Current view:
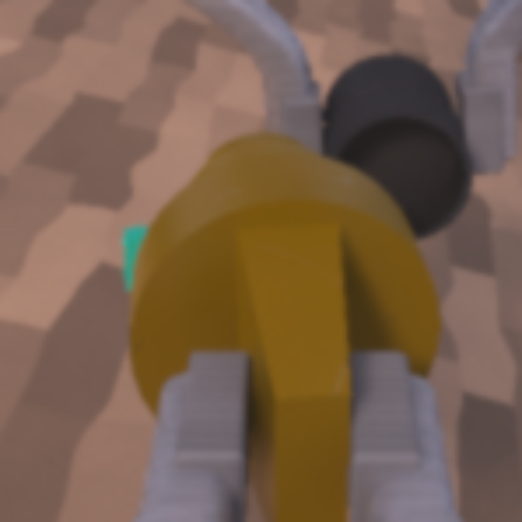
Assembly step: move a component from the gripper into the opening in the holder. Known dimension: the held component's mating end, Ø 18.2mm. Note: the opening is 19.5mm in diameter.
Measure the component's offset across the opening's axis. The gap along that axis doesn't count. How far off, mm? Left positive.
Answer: 20 mm

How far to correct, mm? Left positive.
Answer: -20 mm

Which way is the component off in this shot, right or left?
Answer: It's off to the left.

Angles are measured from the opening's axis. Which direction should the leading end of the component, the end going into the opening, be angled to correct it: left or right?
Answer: right

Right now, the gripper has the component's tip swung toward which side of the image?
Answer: Left

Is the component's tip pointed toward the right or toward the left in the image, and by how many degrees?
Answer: Toward the left, 7.3°

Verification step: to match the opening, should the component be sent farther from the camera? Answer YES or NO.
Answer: YES

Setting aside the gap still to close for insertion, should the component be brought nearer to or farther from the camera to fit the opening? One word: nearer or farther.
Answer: farther

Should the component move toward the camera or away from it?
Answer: away
